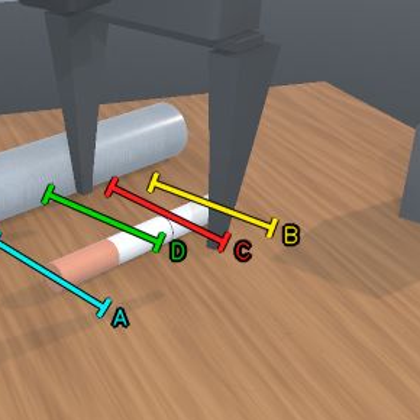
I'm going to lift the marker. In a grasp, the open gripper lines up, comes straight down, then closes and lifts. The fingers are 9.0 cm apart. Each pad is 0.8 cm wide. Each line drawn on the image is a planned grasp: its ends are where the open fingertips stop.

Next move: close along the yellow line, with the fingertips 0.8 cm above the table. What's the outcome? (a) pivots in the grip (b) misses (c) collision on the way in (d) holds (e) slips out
d
